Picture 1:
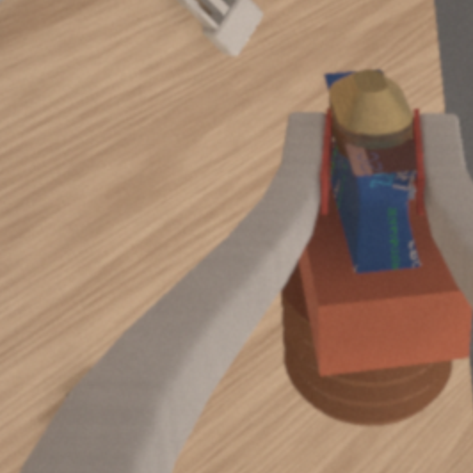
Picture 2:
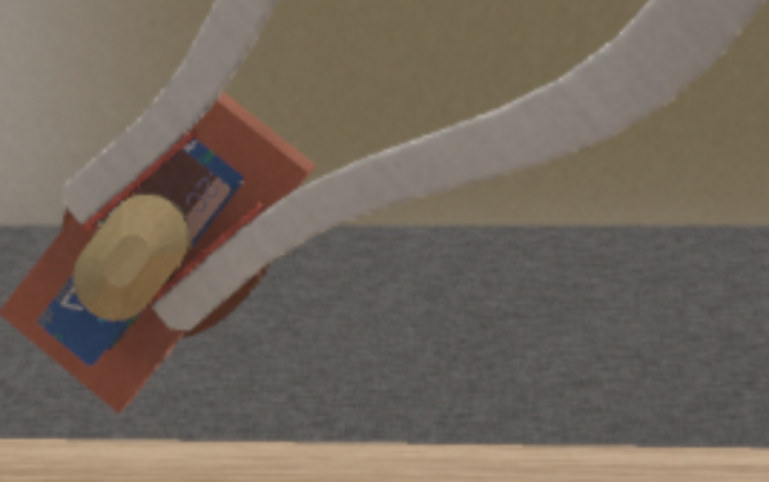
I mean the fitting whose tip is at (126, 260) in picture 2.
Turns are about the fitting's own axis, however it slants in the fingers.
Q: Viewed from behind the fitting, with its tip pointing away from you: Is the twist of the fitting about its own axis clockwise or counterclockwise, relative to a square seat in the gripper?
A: Clockwise
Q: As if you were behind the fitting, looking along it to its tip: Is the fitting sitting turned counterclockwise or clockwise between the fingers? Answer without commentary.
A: Clockwise
